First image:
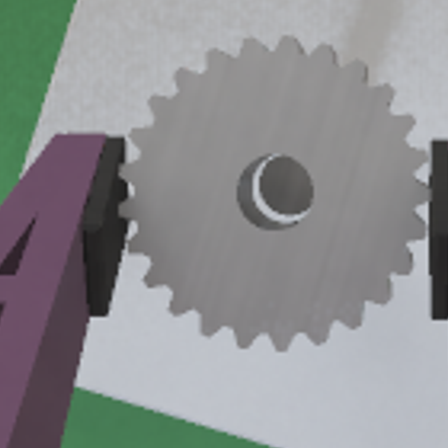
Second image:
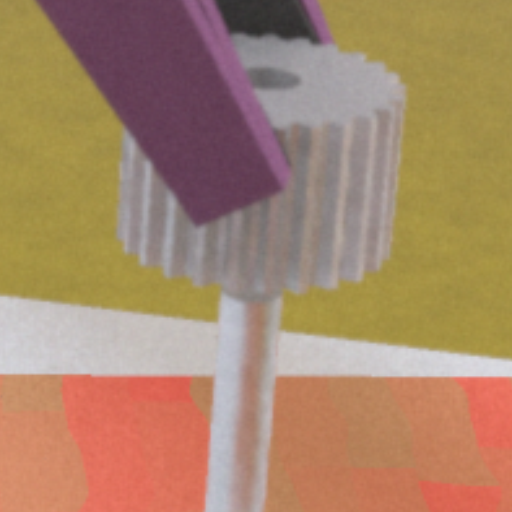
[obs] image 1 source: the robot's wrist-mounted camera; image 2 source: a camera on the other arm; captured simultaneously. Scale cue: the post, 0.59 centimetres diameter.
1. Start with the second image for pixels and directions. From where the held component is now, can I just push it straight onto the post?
Yes. It's lined up and straight, so slide it straight on.

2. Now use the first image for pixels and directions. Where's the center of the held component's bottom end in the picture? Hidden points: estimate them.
(286, 187)

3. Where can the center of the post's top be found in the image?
(289, 184)

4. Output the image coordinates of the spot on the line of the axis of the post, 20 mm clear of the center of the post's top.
(277, 190)

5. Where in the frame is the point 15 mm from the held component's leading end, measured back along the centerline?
(275, 192)

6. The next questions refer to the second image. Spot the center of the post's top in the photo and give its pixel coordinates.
(252, 290)

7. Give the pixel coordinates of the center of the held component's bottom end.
(254, 238)

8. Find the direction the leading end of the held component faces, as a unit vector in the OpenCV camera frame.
[-0.10, 0.94, 0.32]

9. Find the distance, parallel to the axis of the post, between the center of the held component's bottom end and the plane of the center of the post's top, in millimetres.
5 mm

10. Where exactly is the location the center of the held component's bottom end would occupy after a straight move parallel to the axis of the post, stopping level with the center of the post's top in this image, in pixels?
(250, 290)

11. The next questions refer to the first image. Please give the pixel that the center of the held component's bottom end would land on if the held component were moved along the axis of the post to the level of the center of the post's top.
(289, 186)

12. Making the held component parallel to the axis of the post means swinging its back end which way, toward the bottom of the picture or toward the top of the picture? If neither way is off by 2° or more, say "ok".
ok

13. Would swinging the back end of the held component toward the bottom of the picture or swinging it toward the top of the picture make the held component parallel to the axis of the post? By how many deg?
0.0°
